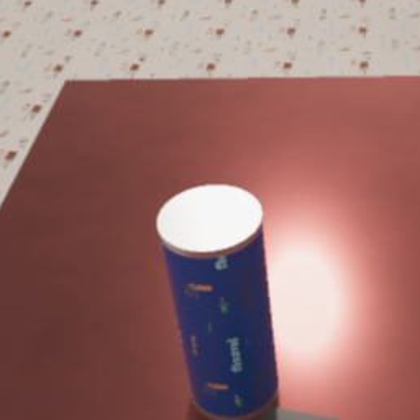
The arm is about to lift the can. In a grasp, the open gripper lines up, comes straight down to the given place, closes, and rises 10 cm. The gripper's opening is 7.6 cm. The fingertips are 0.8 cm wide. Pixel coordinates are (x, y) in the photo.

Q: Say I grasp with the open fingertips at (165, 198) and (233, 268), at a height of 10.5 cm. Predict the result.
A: A finger hits the can on the way in.
